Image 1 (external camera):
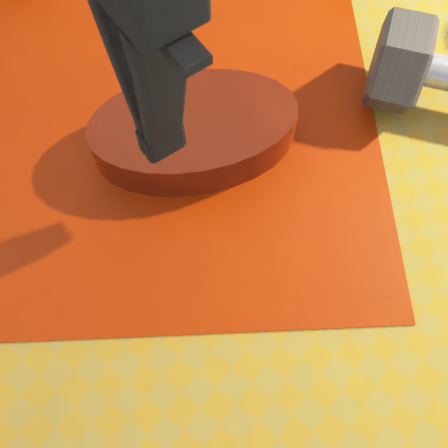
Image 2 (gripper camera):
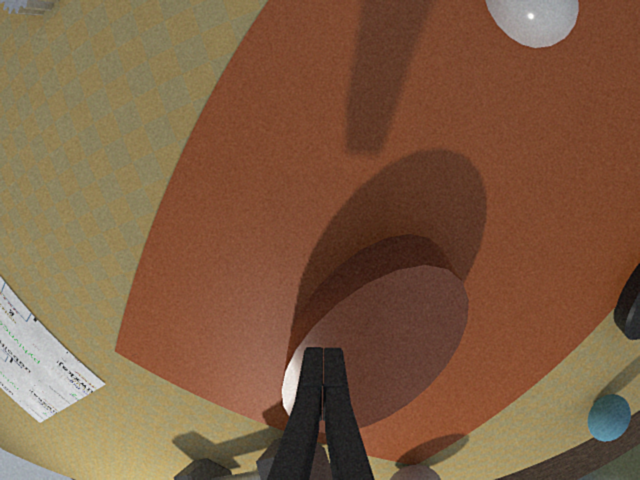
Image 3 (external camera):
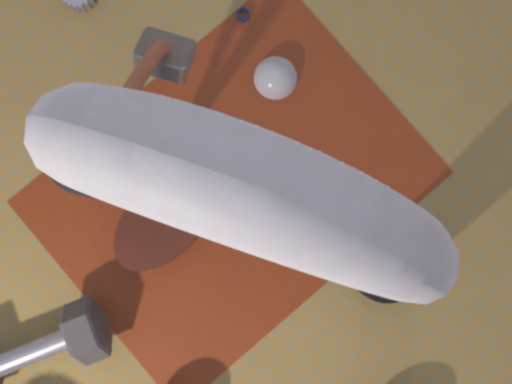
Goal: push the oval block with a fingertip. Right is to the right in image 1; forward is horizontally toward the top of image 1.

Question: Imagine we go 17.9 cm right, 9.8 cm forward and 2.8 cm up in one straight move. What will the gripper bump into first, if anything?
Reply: Nothing
